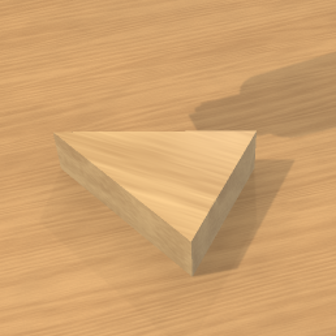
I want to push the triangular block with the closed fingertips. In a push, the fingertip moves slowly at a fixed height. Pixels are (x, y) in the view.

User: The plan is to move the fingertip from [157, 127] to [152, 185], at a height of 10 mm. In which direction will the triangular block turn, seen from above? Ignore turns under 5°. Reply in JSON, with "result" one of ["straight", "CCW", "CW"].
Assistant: {"result": "CCW"}
